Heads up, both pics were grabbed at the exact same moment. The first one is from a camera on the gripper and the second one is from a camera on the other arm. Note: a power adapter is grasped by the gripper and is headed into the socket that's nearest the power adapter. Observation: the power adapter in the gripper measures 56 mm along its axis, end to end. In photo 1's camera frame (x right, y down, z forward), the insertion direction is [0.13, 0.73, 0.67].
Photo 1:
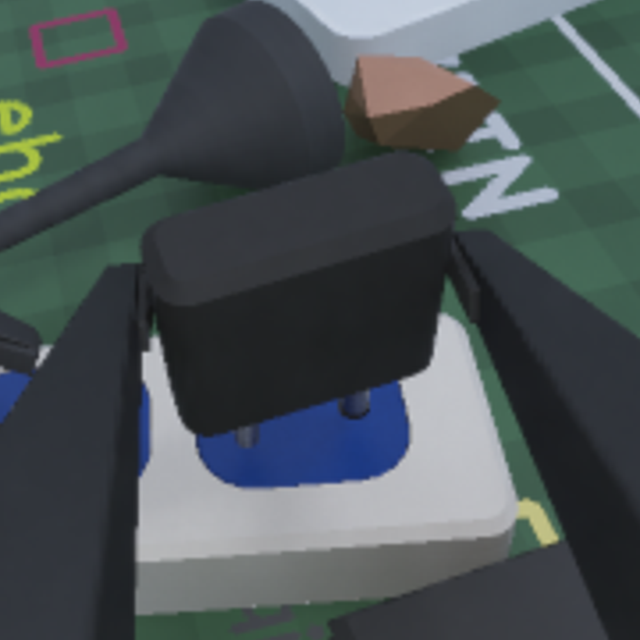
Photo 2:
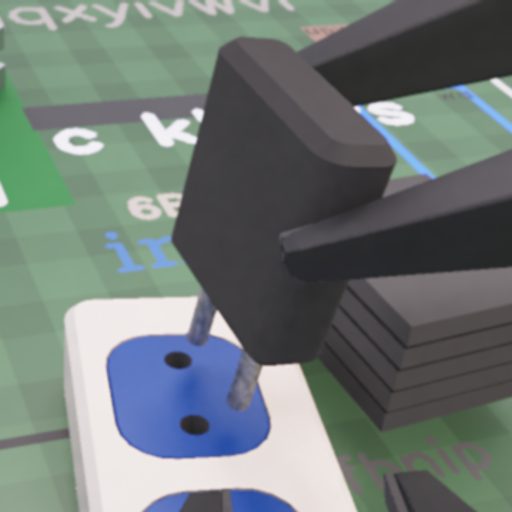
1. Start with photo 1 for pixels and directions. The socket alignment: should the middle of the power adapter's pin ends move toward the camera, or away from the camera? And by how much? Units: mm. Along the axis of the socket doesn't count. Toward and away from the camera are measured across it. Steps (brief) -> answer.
Photo 1: tip at (301,420), socket at (298,410)
Photo 2: tip at (215,371), socket at (186,391)
Let g be the gap along the axis, d the offset away from photo 1's camera, and s the offset to the right in photo 1
s ≈ 0.4 mm
In photo 1 it looks -1.7 mm out along the axis: 0.58 g + 0.82 d = -1.7
In photo 2 it looks 4.3 mm out along the axis: 0.76 g - 0.11 d + 0.64 s = 4.3
Solving: g = 4.6 mm, d = -5.3 mm
So: 5.3 mm away
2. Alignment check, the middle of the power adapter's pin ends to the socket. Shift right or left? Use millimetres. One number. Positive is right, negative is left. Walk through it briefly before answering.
Tip at (301,420), socket at (298,410)
Gap along the axis ≈ 4.6 mm
Pushed straight in, it lands at (302,436)
Its miss has a component of 2.3 px right
Scale that way ≈ 5.87 px/mm
Offset = 2.3 / 5.87 = 0.4 mm
So: -0.4
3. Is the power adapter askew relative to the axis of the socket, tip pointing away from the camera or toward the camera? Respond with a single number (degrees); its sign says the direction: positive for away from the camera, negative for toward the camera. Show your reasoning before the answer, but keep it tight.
Tip at (301,420)
50 mm back along its center line: (297,244)
If it were straight, that would be at (291,205)
The difference has a component of 37.2 px toward the camera
At about 5.3 px/mm, that's 37.2 / 5.3 = 7.0 mm
Its top leans asin(7.0 / 50) = 8° that way, so its tip points away from the camera
So: 8
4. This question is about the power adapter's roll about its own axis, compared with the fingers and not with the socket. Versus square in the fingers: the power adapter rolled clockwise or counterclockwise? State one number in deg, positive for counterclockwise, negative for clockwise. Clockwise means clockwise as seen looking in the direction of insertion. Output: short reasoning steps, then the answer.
Across its tip, its midline runs from (235,440) to (366,400)
Square in the fingers, that would run from (232,426) to (371,414)
So it's rolled about 13° counterclockwise
So: 13
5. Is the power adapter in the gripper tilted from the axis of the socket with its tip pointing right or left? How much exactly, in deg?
1° left
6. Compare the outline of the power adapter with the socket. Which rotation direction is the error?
Counterclockwise
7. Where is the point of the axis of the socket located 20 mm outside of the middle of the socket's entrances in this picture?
(295,337)
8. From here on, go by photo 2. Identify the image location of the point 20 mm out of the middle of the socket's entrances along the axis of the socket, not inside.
(196,305)
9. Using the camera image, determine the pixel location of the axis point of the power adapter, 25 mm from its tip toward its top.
(251,260)
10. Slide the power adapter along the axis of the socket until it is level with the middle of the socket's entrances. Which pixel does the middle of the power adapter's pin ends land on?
(213,390)
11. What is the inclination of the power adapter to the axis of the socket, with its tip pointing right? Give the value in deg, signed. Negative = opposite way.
-8
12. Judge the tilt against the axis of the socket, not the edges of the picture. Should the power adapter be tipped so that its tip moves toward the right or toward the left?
Its tip should move toward the right.
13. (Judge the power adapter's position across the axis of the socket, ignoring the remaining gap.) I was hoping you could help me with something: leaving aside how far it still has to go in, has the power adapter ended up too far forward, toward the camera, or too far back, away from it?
back
